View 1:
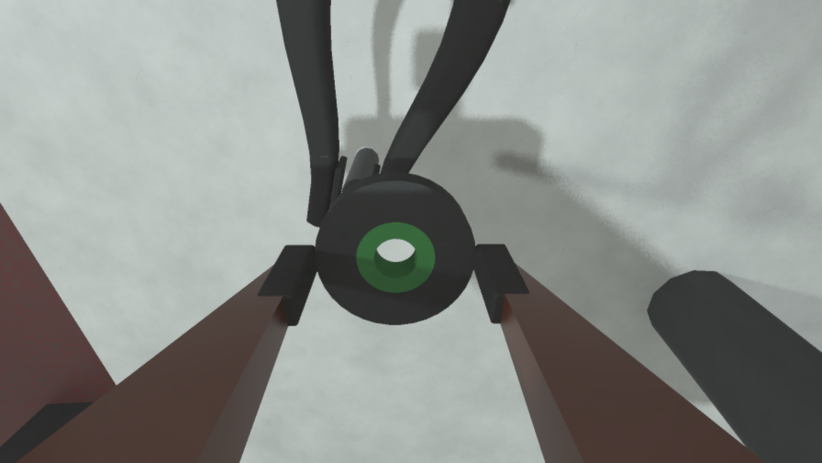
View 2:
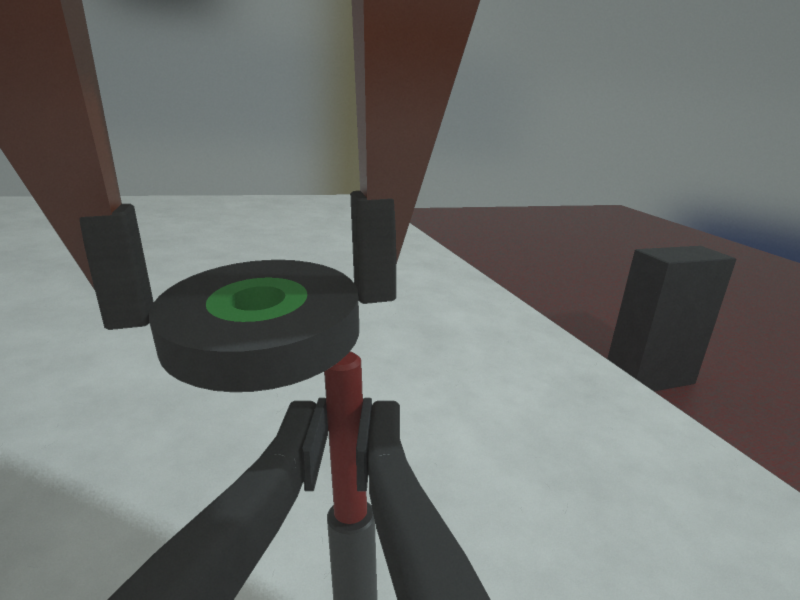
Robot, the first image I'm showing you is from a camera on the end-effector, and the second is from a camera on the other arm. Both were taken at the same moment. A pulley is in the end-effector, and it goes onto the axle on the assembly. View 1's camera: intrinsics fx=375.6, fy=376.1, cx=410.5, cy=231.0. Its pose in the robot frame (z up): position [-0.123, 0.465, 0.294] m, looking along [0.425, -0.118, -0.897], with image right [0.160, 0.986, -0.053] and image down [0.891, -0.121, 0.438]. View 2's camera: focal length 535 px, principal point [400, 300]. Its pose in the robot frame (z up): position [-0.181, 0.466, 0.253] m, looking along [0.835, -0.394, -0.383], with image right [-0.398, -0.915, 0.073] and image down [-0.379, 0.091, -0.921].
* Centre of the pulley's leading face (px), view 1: [395, 243]
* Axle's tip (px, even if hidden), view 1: [340, 250]
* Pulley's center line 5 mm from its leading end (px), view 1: [395, 251]
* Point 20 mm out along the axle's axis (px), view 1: [330, 285]
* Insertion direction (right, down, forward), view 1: [-0.03, -0.45, 0.89]
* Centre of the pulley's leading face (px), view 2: [262, 336]
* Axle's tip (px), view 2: [342, 357]
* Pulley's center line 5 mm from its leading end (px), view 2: [259, 316]
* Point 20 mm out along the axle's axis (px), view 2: [338, 283]
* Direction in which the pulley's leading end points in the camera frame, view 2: [0.00, 0.89, 0.45]
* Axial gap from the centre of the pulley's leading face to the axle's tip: 13 mm
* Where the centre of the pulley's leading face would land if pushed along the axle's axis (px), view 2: [268, 386]
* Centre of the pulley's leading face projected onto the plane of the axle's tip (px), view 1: [396, 224]
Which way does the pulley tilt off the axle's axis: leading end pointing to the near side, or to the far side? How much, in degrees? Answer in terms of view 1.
3 deg to the far side
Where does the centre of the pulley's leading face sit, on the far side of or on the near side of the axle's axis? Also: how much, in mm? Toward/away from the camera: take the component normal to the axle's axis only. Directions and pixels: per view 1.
12 mm to the near side
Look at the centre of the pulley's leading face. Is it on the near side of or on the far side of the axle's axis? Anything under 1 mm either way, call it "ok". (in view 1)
Near side
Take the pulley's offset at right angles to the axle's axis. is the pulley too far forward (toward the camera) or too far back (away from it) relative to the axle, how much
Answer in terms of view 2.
too far forward, 10 mm
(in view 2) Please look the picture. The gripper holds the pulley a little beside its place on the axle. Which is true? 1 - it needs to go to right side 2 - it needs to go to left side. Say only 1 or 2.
1
